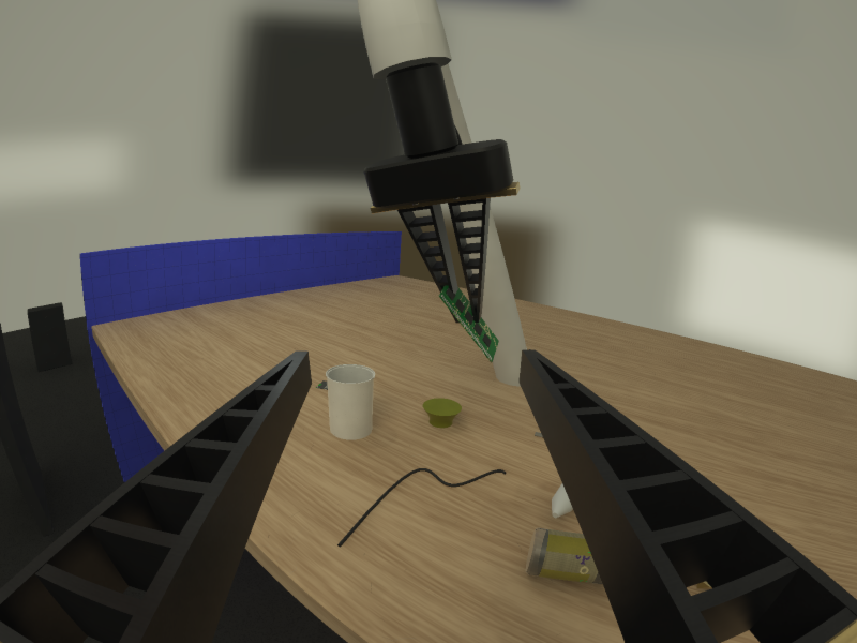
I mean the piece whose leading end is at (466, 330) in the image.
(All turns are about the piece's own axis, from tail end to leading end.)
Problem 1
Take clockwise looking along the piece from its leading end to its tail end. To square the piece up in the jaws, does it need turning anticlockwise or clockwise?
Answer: clockwise
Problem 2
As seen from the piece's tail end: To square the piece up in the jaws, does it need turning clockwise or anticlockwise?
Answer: anticlockwise
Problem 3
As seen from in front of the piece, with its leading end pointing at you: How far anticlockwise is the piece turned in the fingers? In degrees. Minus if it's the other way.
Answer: 26
